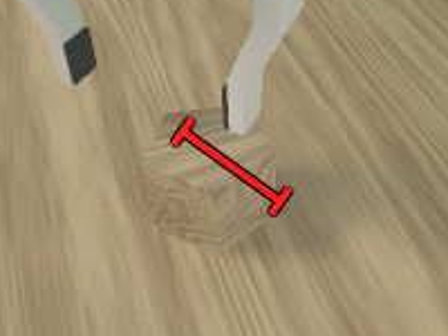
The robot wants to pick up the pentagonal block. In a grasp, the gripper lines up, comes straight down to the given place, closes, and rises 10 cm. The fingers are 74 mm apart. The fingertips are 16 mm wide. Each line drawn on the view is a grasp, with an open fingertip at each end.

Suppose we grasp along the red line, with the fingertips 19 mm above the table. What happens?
It's held firmly, and lifts cleanly.
